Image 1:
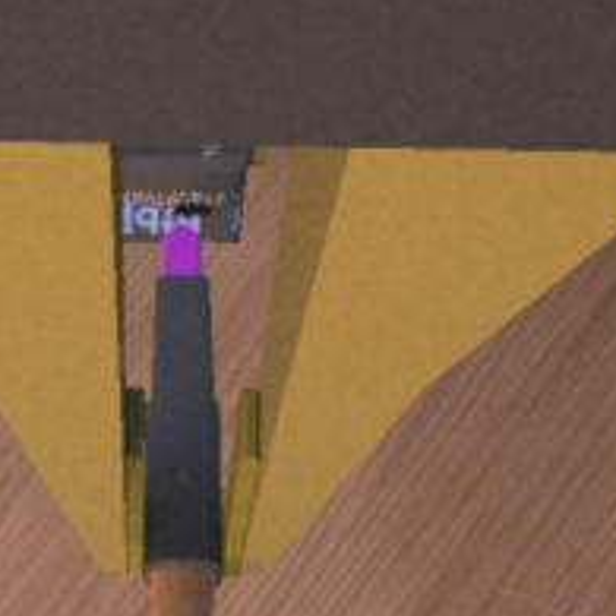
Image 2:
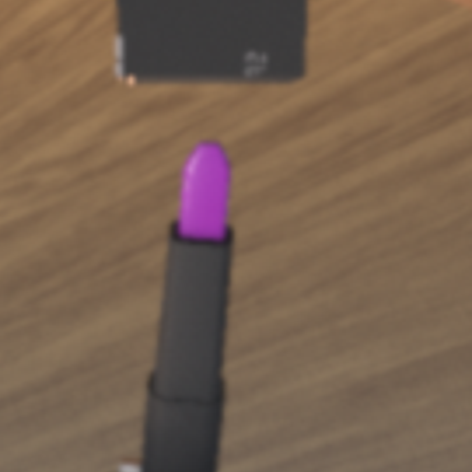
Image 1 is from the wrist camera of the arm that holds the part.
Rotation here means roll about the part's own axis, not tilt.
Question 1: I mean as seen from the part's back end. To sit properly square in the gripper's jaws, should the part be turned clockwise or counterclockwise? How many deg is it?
0°
